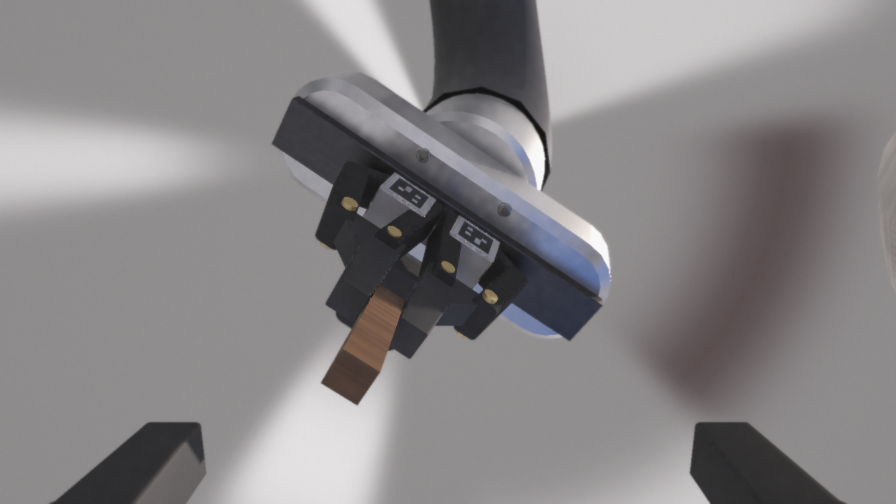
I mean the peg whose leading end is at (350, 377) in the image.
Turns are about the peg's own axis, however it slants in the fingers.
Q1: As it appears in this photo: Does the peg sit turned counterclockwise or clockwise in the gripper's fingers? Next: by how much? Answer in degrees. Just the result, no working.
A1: 0 deg
